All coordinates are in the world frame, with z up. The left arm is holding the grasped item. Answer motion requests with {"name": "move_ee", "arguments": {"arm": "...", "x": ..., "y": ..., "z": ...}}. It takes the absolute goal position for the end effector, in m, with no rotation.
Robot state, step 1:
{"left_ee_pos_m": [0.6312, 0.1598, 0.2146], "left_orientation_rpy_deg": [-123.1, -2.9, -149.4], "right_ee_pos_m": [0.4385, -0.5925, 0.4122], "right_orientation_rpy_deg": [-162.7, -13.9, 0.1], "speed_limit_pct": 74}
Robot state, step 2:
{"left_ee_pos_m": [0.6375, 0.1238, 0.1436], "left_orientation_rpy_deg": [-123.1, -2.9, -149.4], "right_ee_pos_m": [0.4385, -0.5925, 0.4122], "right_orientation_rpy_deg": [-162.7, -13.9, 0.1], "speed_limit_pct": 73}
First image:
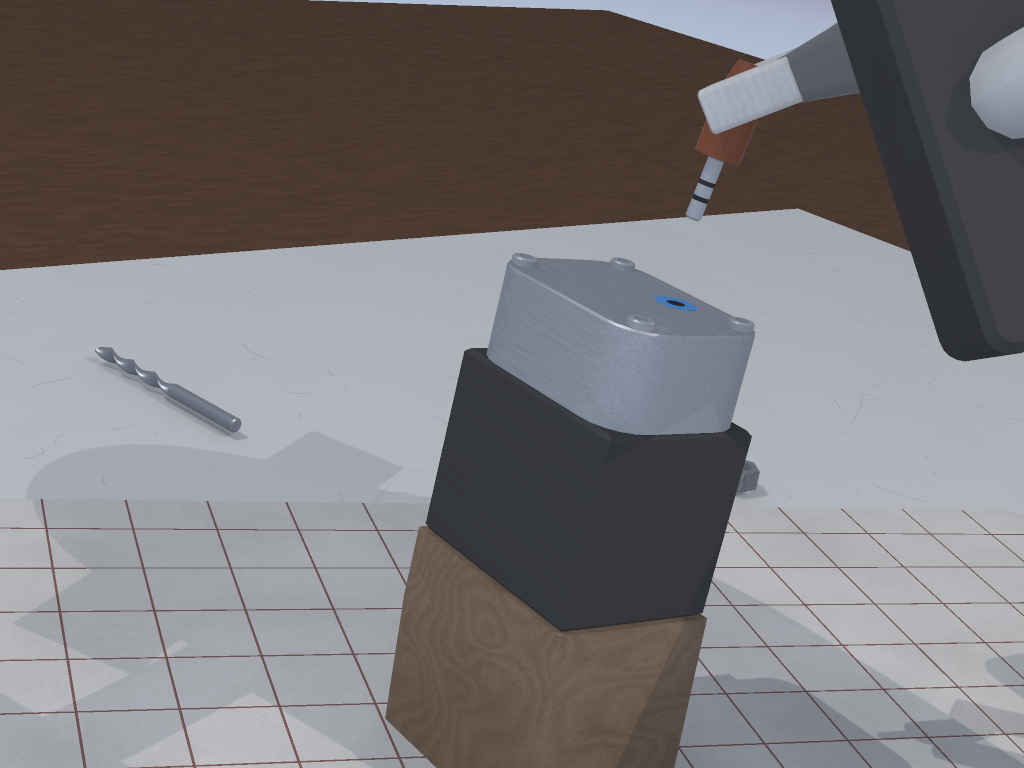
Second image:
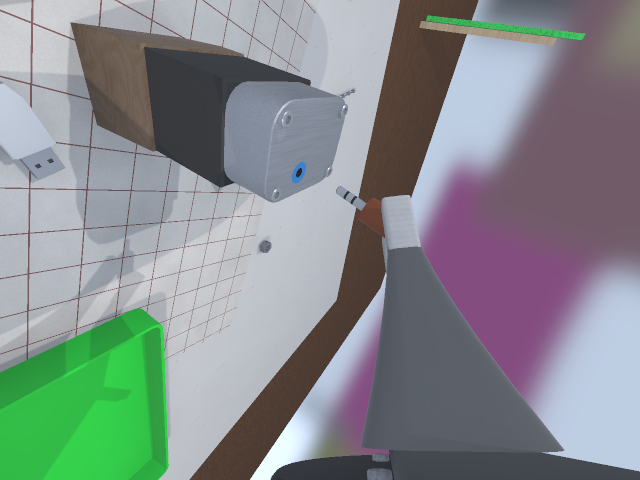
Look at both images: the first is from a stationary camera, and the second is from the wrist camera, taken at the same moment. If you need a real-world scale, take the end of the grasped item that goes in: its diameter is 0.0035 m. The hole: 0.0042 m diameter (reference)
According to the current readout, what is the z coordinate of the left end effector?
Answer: 0.1436 m
